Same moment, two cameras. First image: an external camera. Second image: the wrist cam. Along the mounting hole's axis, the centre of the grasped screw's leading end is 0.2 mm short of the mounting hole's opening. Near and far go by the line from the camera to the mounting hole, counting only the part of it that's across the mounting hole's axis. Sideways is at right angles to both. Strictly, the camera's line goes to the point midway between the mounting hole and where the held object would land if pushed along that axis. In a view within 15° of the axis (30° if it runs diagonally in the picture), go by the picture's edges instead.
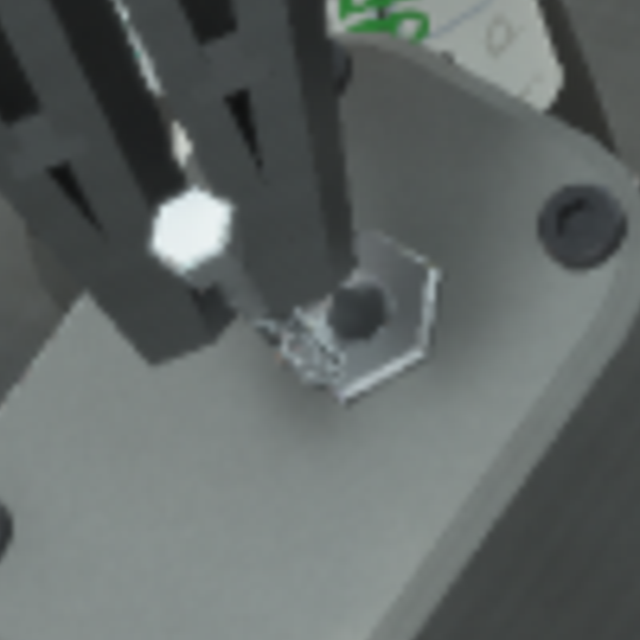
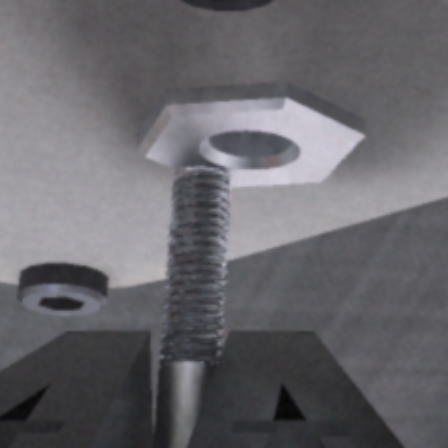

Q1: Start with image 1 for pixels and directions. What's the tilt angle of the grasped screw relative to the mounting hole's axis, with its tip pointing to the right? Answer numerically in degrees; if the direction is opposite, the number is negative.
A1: 0
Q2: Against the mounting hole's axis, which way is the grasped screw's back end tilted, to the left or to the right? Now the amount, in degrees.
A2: 0 degrees
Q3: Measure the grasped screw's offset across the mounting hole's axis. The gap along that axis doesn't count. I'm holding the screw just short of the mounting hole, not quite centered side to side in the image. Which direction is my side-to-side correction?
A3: Rightward.
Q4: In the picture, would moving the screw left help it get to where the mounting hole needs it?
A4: No
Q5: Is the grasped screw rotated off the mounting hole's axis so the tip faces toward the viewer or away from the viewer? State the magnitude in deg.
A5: 0 degrees
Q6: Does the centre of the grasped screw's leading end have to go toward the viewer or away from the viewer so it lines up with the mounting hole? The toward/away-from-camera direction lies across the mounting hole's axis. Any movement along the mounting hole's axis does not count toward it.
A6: Away
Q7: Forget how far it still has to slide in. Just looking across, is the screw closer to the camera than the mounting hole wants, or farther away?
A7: closer
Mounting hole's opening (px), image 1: (354, 310)
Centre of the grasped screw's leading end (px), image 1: (323, 365)
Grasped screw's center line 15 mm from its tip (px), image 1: (220, 258)
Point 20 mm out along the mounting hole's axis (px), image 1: (217, 165)
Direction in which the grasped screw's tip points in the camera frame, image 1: [0.39, 0.50, 0.77]
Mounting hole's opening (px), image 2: (249, 150)
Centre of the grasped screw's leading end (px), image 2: (202, 176)
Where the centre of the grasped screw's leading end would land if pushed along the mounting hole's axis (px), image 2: (202, 173)
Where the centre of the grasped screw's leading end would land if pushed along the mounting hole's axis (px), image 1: (324, 366)
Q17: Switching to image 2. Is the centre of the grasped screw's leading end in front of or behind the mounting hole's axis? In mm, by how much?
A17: Behind, 3.2 mm
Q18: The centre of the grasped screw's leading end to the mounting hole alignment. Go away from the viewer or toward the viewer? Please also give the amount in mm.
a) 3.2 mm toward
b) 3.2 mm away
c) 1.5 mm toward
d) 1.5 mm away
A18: a
